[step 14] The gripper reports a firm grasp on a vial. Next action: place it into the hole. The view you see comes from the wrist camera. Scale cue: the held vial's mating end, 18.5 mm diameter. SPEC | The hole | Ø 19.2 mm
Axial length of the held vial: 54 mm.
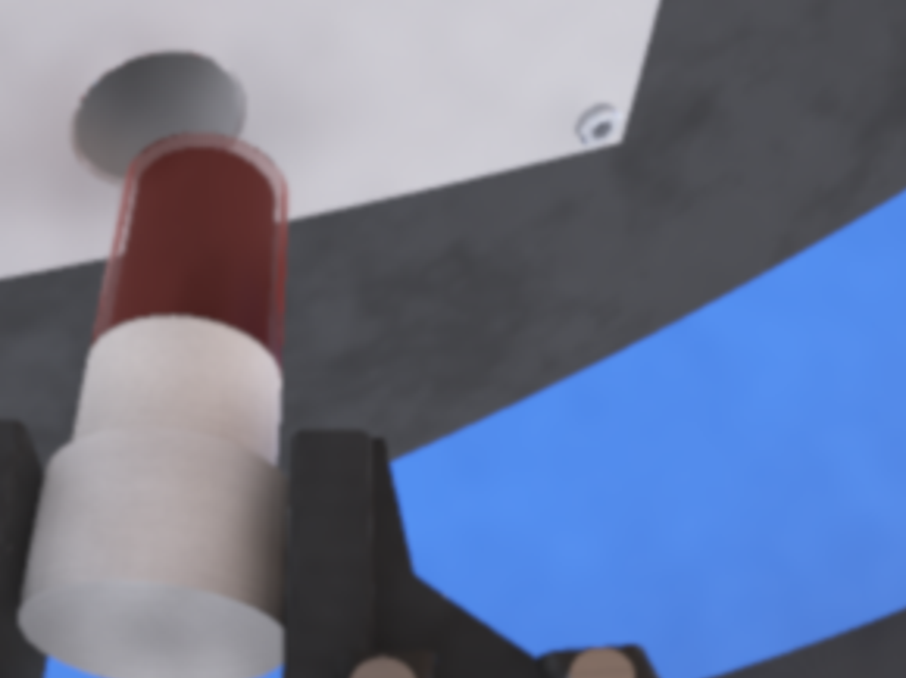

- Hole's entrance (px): (159, 123)
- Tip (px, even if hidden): (207, 188)
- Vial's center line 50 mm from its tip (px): (158, 594)
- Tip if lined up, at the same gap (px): (172, 160)
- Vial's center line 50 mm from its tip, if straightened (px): (358, 584)
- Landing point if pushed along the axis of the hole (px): (193, 151)
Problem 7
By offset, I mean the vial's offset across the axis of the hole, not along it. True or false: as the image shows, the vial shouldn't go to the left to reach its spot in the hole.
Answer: False
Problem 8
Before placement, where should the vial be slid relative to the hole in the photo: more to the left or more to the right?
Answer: It should be slid more to the left.
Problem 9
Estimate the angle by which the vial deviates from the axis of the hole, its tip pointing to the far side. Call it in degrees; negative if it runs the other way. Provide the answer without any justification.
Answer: 7
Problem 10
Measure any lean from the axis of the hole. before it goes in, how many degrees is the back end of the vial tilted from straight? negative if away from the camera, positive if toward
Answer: +7°
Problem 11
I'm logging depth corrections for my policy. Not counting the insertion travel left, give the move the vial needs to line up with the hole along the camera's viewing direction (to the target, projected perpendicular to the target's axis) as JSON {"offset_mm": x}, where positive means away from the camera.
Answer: {"offset_mm": -6.1}
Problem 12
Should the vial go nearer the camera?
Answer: Yes
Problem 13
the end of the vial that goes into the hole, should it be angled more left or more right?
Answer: left
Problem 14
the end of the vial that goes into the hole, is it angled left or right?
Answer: right
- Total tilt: 20°
